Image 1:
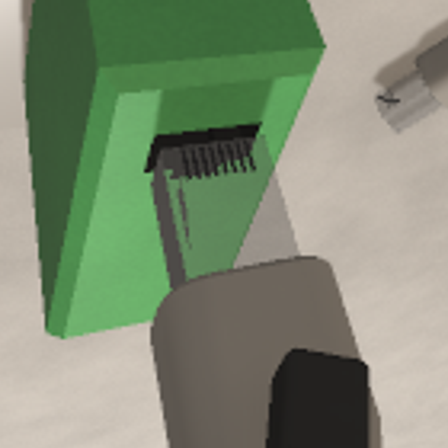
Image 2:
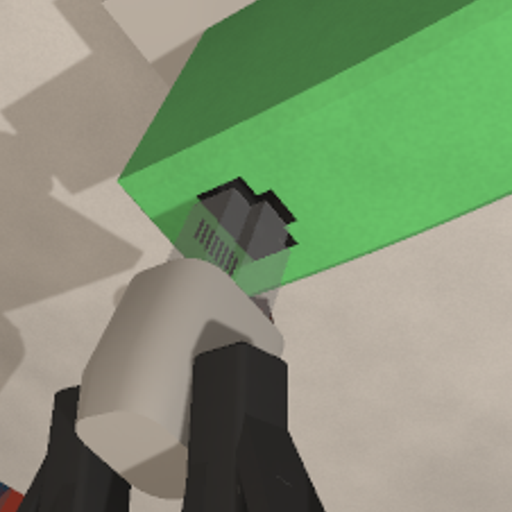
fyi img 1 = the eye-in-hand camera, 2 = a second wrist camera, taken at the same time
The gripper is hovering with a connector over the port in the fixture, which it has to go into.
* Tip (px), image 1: (207, 158)
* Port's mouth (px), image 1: (202, 147)
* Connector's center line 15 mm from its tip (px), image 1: (240, 295)
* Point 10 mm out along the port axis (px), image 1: (223, 233)
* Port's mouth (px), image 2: (247, 220)
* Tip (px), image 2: (242, 227)
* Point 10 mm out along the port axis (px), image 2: (225, 275)
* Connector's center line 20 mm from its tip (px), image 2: (194, 346)
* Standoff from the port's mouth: 1.5 mm
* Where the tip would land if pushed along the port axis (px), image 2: (245, 220)
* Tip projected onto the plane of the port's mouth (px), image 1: (204, 146)
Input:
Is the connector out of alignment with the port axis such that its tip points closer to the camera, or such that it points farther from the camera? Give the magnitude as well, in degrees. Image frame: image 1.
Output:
0 degrees
